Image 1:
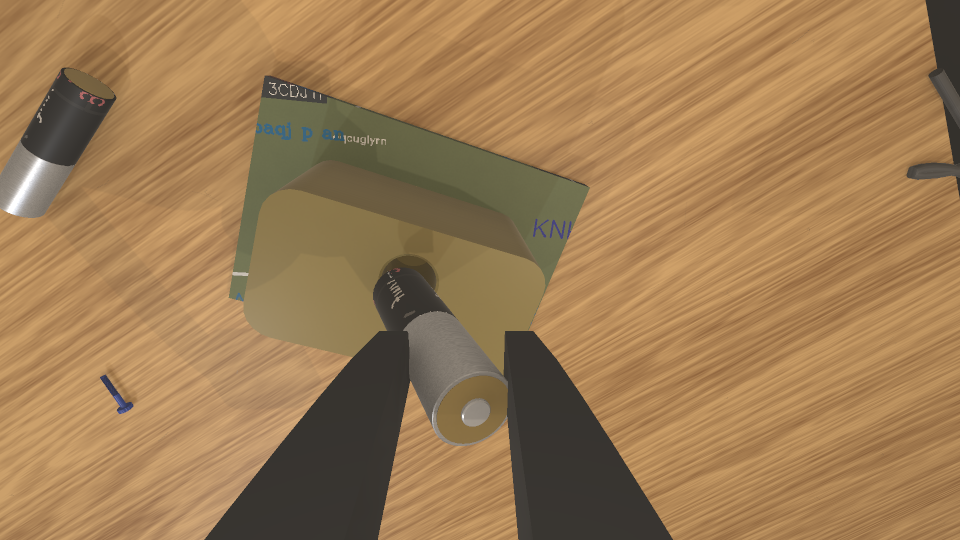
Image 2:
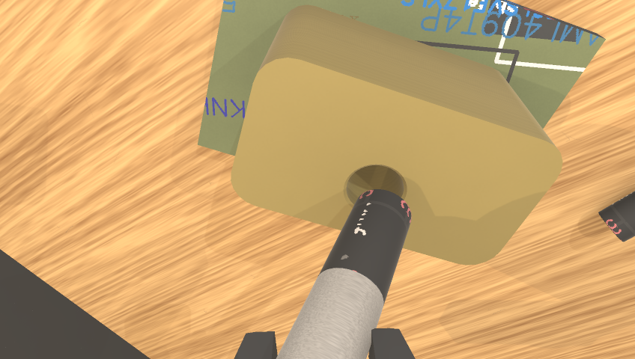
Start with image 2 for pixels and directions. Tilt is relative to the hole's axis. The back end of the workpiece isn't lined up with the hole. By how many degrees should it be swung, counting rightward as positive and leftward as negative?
+17°
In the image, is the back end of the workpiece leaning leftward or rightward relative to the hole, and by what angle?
Leftward, 17°
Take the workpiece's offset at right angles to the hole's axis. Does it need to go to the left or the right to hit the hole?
left
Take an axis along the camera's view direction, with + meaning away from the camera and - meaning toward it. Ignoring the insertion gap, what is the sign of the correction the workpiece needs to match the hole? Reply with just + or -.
-
